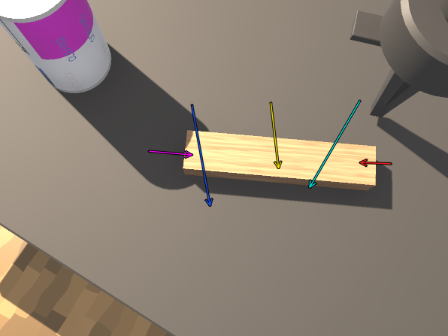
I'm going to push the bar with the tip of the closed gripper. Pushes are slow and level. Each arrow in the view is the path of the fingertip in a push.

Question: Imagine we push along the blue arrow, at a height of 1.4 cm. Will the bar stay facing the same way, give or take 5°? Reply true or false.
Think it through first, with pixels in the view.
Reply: The push goes from [192, 105] to [209, 205].
In the view, it goes mostly down.
The center of mass is at [278, 160].
The push's line passes left of the center of mass.
Pushing down, left of the center of mass, turns it counterclockwise.
Answer: false
